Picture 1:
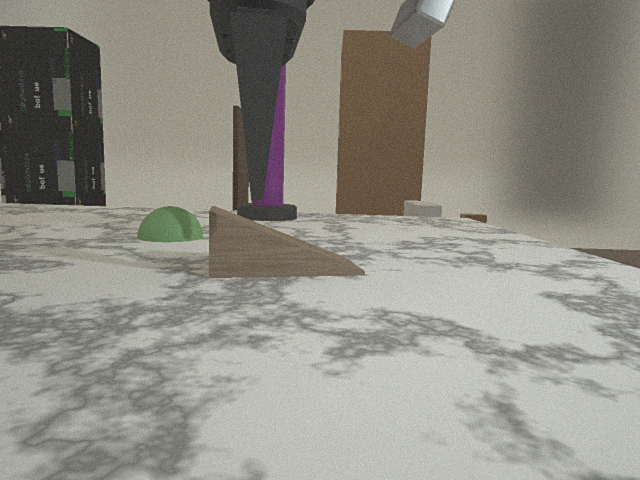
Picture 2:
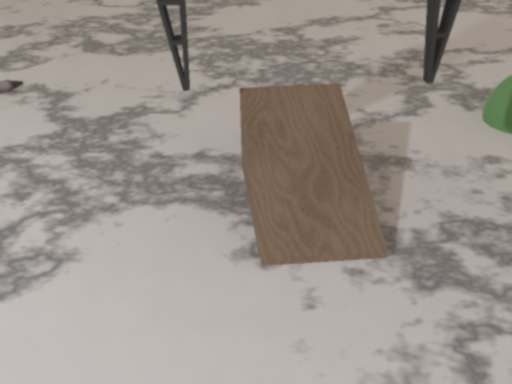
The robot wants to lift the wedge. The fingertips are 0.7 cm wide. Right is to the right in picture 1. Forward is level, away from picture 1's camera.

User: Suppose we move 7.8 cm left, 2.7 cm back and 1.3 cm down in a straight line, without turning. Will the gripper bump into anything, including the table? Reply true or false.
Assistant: false
